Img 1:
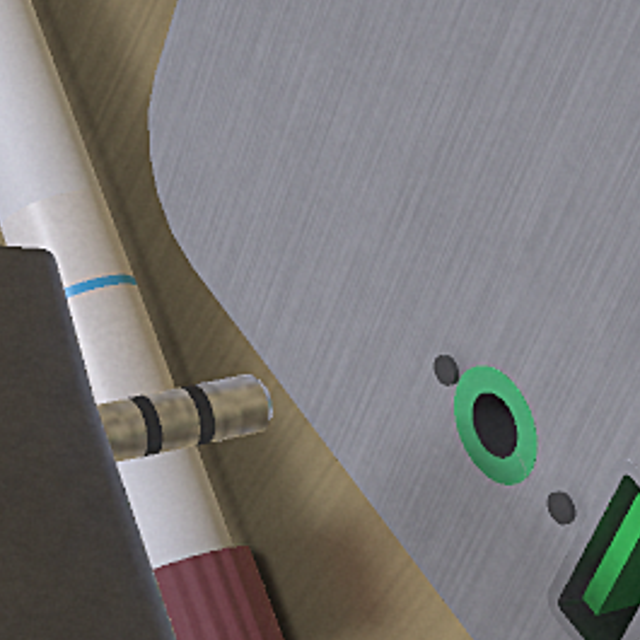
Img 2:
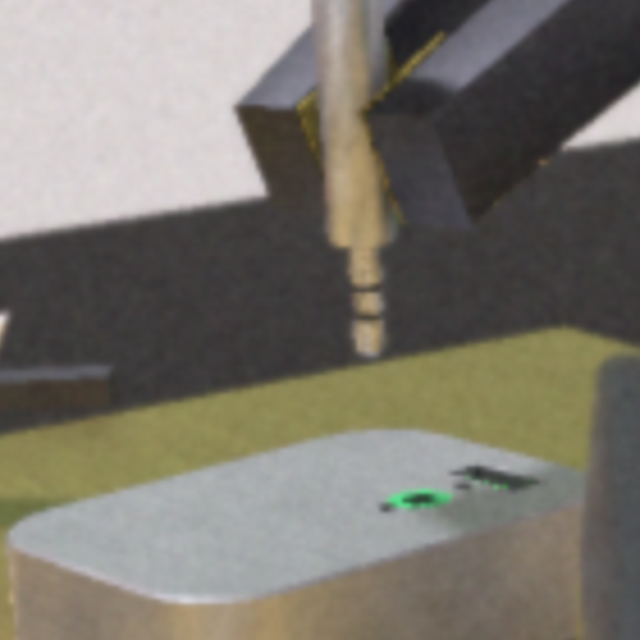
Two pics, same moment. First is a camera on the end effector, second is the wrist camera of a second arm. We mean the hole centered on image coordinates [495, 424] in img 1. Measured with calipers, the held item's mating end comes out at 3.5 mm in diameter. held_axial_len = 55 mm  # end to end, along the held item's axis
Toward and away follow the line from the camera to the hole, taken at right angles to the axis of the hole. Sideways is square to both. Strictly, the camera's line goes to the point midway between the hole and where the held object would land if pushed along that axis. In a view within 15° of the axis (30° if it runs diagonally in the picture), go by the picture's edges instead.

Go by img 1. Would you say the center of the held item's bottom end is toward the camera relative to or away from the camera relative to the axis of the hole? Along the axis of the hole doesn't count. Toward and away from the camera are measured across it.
Toward

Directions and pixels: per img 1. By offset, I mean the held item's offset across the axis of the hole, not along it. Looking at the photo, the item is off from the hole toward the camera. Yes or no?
Yes

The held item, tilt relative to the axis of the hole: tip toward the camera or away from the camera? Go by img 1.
Toward

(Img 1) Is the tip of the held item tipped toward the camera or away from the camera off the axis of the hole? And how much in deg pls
Toward, 5.3°

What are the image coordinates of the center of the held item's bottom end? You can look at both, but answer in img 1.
(261, 401)

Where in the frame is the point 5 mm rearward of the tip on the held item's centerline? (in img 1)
(188, 416)

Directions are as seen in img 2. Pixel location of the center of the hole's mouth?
(419, 499)

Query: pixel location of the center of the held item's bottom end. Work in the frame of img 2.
(371, 351)

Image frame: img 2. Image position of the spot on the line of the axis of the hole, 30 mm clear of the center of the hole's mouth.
(403, 250)

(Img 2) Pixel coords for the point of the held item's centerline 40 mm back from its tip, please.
(347, 16)

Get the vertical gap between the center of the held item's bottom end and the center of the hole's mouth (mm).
17.7 mm

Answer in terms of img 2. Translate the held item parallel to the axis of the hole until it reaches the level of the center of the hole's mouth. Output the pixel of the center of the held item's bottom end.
(380, 497)

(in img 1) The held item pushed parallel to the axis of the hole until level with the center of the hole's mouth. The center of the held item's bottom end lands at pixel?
(494, 351)

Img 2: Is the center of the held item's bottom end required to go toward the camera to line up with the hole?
Yes

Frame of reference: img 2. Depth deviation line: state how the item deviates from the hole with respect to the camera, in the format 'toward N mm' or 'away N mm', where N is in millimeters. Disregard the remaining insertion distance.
away 2.0 mm

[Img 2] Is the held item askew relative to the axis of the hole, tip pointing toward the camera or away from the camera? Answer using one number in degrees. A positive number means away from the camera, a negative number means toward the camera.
5.3

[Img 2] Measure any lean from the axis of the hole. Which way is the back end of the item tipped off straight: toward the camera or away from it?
The back end is tipped toward the camera.
